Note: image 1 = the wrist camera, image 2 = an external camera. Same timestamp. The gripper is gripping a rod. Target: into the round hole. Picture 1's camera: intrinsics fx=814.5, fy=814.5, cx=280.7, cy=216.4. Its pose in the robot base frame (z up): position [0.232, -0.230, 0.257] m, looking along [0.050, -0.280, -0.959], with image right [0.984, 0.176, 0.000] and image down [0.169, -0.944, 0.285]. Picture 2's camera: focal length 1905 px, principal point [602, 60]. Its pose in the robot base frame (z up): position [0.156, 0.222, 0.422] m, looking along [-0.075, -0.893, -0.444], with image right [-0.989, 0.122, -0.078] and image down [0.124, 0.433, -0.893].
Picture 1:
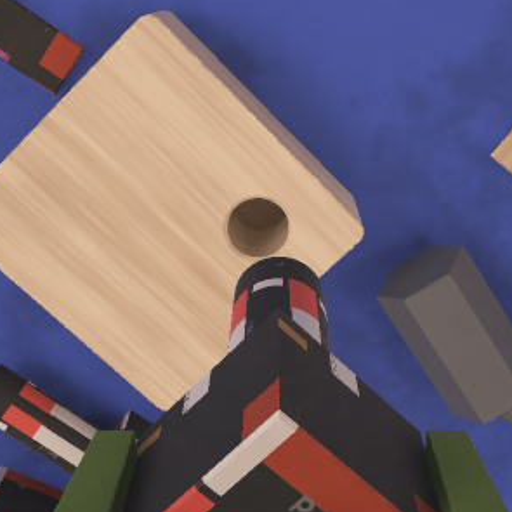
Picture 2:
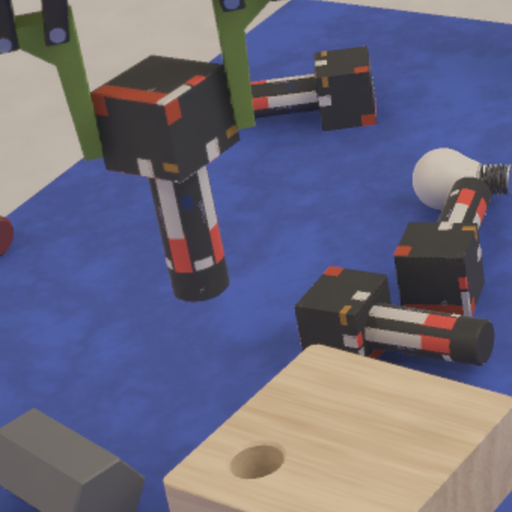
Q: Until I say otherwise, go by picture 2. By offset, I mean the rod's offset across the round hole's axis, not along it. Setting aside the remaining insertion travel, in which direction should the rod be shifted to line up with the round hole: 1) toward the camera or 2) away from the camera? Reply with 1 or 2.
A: 2

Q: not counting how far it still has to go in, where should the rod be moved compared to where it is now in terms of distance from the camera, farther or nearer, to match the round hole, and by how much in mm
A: farther, 10 mm
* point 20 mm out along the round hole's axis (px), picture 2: [246, 410]

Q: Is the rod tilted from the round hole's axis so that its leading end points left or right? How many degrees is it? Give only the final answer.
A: 0°

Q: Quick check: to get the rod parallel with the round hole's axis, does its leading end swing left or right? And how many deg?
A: 0°
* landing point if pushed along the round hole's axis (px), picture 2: [241, 481]
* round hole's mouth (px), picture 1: [258, 229]

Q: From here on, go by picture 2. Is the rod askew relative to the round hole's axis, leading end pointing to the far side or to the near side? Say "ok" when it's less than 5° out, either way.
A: ok

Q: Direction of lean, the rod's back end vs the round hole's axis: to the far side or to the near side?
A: far side
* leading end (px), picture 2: [202, 288]
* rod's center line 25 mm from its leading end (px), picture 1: [279, 358]
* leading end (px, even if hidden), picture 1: [278, 296]
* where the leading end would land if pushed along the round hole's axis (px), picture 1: [279, 196]
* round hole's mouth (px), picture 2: [256, 459]
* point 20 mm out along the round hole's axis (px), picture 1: [256, 251]
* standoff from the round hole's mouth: 75 mm

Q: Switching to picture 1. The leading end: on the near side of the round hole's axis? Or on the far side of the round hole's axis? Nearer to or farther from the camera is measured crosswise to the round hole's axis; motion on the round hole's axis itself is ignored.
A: near side

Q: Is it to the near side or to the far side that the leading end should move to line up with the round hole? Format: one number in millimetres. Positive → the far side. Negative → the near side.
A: 10

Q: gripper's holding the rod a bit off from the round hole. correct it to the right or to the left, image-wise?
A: to the left

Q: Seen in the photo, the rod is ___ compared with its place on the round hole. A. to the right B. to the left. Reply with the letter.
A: A
